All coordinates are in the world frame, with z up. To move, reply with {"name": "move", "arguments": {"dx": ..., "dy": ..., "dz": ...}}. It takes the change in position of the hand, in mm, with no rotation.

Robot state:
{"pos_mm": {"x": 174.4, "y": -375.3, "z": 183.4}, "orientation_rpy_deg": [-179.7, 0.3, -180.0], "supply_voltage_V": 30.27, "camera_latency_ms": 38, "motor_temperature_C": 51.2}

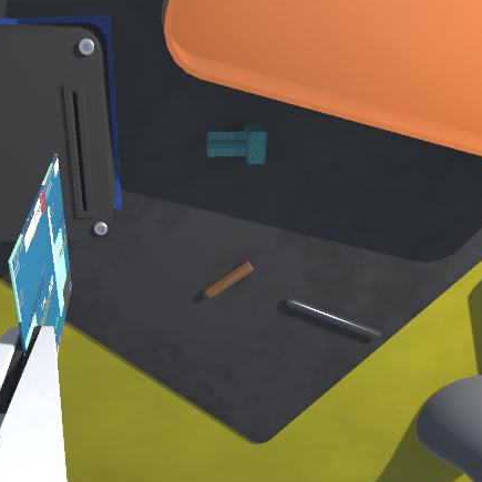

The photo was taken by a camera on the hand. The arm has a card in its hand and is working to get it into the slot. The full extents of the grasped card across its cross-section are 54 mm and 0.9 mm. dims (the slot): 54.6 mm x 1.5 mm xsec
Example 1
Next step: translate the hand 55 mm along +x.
{"name": "move", "arguments": {"dx": 55.0, "dy": 0.0, "dz": 0.0}}
